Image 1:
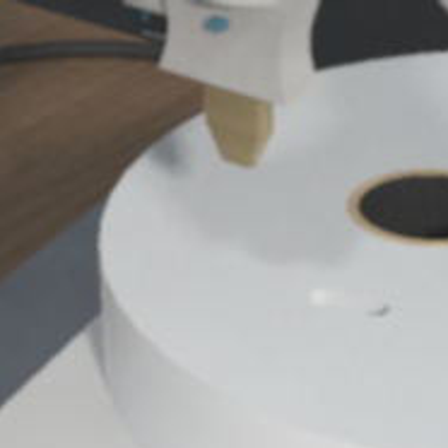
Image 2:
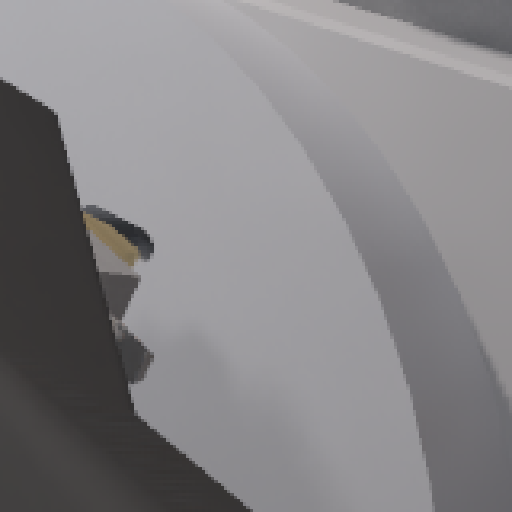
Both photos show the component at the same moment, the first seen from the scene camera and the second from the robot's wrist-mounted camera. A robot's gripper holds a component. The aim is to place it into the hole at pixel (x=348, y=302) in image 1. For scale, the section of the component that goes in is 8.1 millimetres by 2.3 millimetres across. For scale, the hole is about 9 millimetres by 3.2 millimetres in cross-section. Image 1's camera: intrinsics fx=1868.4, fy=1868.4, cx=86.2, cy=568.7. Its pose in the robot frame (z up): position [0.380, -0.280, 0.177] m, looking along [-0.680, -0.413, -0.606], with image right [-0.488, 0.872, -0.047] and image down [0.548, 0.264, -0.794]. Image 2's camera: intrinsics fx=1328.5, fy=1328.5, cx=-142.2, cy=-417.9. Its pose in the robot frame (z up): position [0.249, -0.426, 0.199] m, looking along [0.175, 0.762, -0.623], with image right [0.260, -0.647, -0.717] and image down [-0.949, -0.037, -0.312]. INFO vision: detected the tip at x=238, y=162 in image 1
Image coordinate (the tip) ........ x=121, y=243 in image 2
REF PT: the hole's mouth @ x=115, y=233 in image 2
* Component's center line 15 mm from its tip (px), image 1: x=237, y=19
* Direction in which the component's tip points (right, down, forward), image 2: [0.71, 0.33, 0.62]
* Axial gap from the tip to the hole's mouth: 15.4 mm
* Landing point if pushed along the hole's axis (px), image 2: x=219, y=243
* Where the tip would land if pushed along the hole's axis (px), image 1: x=238, y=296

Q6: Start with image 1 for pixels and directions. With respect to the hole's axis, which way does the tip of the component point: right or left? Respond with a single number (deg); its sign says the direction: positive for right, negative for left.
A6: 0

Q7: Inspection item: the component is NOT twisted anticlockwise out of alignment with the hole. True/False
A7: True

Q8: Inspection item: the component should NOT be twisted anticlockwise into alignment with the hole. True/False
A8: False

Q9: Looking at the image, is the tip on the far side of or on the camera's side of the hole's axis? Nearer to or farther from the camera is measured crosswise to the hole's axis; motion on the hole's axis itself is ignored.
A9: Far side

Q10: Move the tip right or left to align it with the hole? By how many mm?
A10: Right, 11.6 mm
